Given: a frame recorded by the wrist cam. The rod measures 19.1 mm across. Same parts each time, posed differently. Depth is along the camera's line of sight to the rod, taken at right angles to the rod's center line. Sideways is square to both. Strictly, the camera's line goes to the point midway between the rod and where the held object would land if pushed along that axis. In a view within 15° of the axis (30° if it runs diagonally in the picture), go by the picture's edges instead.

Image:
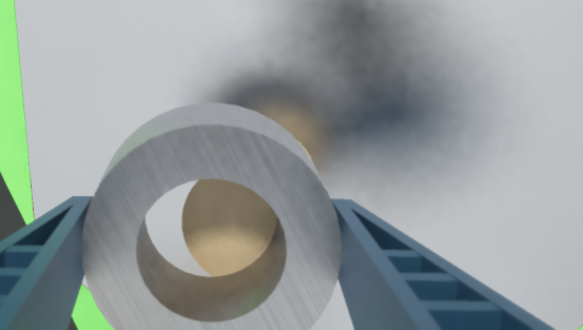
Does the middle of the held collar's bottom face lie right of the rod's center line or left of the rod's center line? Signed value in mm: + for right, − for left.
-4.9
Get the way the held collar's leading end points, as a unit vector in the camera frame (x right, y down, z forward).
[0.01, -0.16, 0.99]

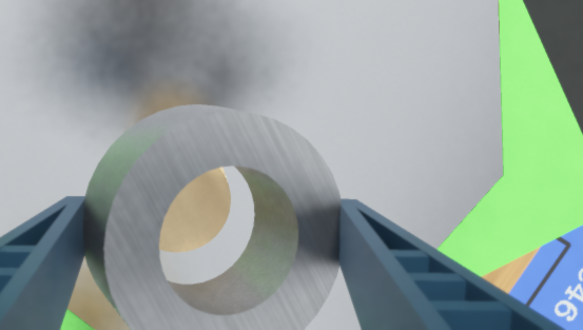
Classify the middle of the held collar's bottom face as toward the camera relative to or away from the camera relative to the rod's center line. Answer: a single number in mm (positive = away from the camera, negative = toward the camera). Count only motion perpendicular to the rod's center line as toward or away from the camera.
-4.4
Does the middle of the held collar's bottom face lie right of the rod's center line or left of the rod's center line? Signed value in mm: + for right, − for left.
+2.3
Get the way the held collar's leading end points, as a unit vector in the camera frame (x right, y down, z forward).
[-0.34, -0.03, 0.94]

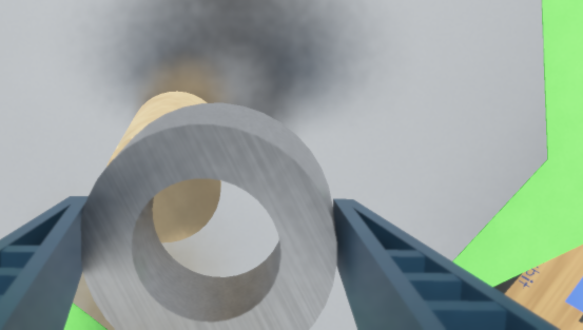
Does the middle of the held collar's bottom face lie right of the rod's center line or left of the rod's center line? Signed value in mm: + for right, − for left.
+9.2
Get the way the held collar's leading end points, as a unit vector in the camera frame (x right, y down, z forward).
[0.13, -0.16, 0.98]

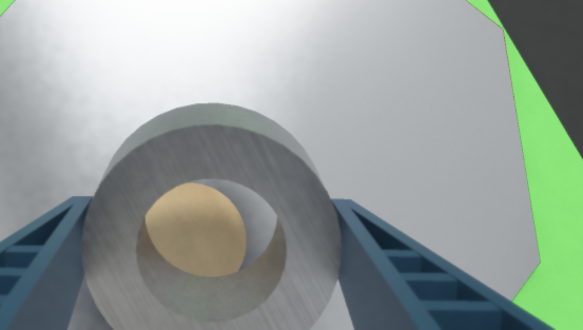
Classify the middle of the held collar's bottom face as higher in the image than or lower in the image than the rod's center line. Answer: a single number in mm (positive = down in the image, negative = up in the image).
-4.1
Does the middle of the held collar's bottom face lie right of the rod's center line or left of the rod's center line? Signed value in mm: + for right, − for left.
+2.9
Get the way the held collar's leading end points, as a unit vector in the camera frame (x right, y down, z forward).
[0.01, -0.16, 0.99]

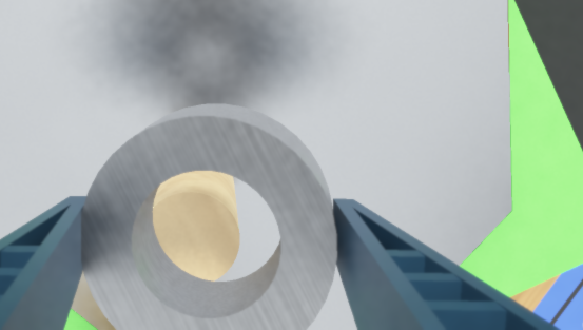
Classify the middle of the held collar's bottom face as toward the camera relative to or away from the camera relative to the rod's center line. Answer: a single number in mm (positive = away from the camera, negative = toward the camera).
-16.1
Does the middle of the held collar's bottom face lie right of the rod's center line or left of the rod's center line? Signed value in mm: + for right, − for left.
+4.5
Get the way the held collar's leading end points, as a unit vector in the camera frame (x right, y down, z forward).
[0.13, -0.08, 0.99]
